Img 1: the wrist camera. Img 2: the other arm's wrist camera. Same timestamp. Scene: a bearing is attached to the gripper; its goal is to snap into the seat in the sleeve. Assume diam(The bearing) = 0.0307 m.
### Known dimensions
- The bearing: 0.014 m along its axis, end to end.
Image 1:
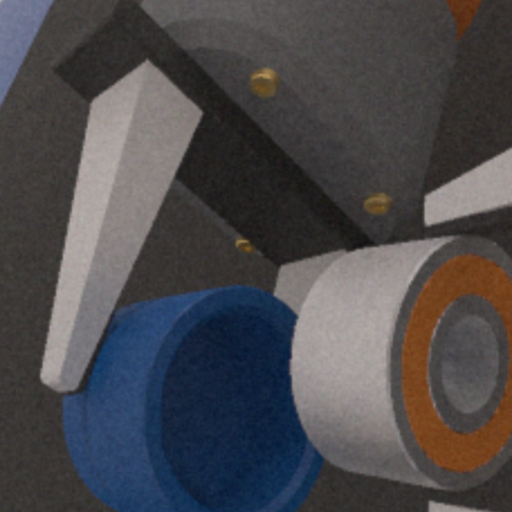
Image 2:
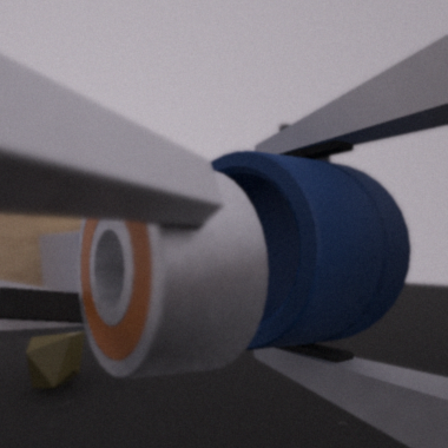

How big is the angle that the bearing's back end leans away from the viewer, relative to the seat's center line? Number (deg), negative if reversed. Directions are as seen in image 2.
3
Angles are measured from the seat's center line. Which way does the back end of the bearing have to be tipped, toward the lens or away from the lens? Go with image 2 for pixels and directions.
Toward the lens
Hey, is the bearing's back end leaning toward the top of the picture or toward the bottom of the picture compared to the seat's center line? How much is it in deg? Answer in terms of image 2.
0 degrees
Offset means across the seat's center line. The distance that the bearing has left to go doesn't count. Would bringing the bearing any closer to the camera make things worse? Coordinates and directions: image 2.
Yes
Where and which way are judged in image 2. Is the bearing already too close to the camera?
Yes
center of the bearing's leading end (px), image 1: (371, 361)
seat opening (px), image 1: (246, 414)
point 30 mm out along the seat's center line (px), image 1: (434, 424)
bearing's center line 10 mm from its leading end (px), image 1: (440, 363)
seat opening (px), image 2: (223, 250)
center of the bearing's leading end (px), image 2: (189, 268)
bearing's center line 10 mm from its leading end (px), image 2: (132, 268)
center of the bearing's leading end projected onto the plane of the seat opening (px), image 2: (266, 267)
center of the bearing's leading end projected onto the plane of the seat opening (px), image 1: (281, 364)
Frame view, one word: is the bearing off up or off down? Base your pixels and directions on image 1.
up
